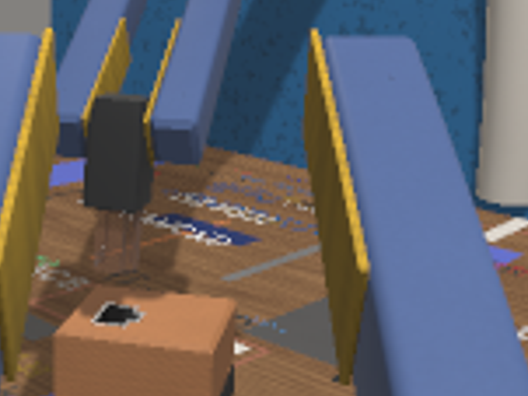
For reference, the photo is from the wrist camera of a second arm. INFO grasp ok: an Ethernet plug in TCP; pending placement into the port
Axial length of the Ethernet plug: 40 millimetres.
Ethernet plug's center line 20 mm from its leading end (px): [118, 183]
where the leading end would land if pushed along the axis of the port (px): [111, 319]
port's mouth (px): [115, 314]
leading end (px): [112, 267]

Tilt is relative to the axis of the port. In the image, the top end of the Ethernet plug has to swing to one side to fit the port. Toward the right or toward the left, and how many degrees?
Toward the left, 3°

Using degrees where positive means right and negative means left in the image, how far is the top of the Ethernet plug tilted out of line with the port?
3°

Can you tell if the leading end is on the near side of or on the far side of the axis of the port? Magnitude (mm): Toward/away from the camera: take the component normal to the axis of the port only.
Can't tell exactly from this view: probably between 7.0 mm to the near side and 3.0 mm to the far side. I'd look again from closer, or from another side.
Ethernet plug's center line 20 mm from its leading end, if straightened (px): [114, 184]
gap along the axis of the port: 13.2 mm

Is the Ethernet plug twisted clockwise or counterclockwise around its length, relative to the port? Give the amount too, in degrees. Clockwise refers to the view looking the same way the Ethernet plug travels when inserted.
Can't tell exactly from this view: somewhere between 29° clockwise and 4° counterclockwise. I'd look again from closer, or from another side.
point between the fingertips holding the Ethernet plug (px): [117, 143]
